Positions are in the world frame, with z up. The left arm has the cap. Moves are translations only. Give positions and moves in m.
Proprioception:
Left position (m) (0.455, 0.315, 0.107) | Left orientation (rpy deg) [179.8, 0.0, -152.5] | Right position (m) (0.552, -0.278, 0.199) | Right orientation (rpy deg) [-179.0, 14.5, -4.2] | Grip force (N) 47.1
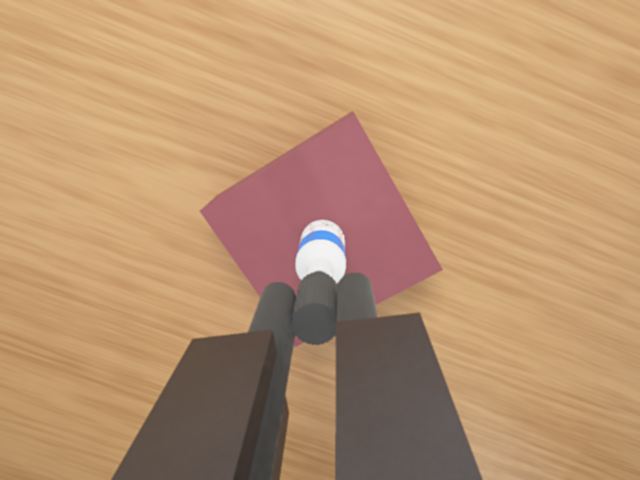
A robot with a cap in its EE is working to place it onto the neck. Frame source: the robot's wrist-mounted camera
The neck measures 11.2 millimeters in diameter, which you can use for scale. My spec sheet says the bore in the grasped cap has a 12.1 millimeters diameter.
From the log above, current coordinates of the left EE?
(0.455, 0.315, 0.107)

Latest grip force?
47.1 N

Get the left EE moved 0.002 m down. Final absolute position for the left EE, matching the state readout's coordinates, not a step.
(0.455, 0.315, 0.105)
